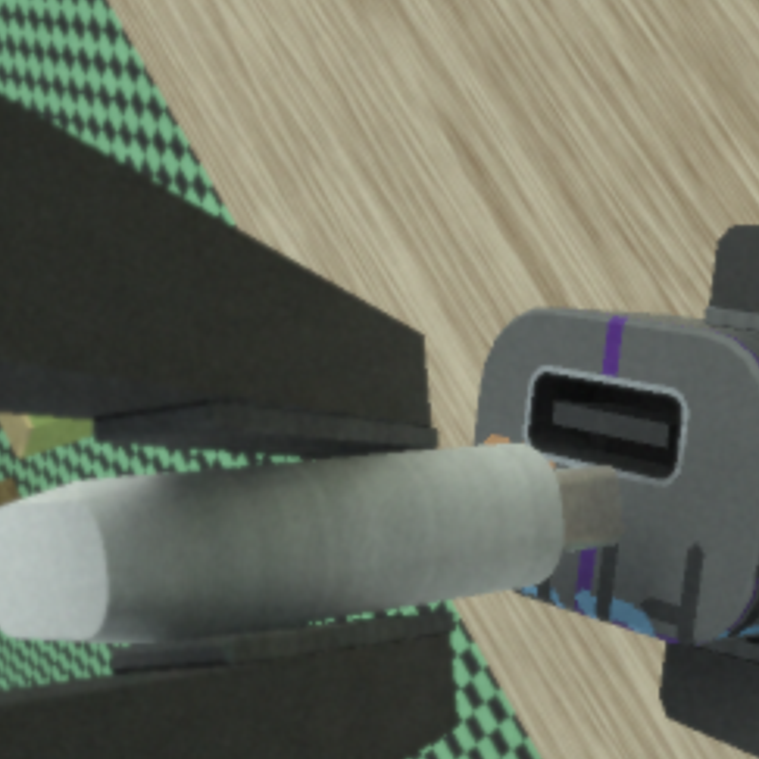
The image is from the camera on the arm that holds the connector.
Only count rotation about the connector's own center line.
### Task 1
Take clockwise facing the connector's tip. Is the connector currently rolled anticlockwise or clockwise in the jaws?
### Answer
anticlockwise
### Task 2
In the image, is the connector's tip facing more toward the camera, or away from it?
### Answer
away
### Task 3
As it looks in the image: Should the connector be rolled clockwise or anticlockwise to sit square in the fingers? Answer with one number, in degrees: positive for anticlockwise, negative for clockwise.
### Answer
+3.0
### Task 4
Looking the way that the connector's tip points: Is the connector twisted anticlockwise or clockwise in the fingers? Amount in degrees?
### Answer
clockwise, 3.0°
